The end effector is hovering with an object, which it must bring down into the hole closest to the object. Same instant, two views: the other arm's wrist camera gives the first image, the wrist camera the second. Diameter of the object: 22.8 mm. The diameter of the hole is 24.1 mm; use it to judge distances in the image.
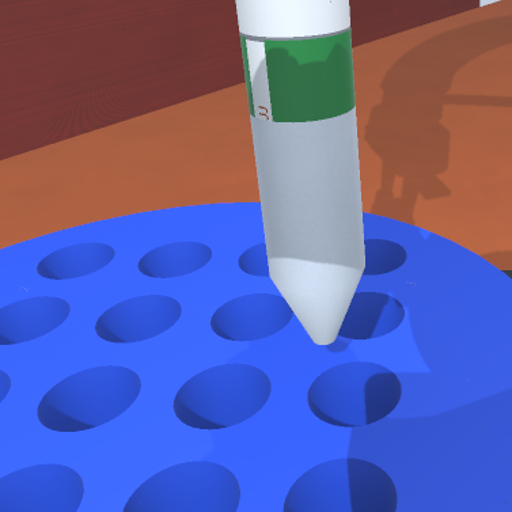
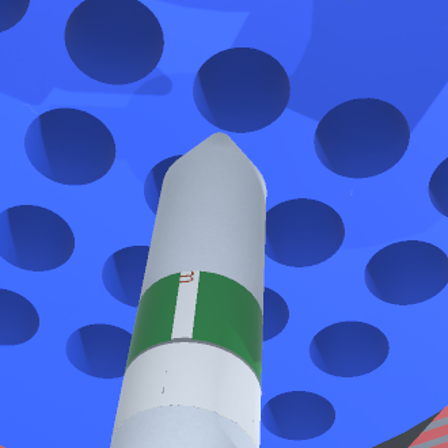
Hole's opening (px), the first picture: [354, 392]
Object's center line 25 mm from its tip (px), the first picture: [316, 249]
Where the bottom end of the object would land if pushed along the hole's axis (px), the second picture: [220, 110]
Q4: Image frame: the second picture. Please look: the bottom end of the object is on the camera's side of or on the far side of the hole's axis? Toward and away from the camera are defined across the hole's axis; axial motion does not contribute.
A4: Far side
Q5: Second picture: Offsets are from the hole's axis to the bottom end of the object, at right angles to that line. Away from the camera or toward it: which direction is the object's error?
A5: Away from the camera.
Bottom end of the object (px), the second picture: [219, 142]
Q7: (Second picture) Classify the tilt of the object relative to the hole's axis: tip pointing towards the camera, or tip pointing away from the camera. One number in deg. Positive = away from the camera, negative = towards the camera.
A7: 0.2
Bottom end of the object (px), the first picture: [324, 338]
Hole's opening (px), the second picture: [241, 91]
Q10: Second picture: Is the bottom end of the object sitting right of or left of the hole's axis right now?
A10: Left
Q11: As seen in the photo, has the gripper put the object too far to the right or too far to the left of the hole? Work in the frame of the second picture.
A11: It has put it too far to the left.
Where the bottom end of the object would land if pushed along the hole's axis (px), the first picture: [328, 386]
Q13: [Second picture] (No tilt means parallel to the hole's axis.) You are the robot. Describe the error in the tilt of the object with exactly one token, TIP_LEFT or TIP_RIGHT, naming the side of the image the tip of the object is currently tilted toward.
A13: TIP_RIGHT
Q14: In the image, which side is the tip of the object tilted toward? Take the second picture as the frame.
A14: Right
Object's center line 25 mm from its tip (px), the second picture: [212, 204]
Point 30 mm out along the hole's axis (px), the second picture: [241, 157]
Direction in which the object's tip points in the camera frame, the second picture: [0.10, -0.57, 0.81]
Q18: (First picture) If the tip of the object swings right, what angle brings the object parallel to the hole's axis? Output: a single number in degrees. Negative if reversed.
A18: -0.4
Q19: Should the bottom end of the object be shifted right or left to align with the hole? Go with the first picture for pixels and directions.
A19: Right
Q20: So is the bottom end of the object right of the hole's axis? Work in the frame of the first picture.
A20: No
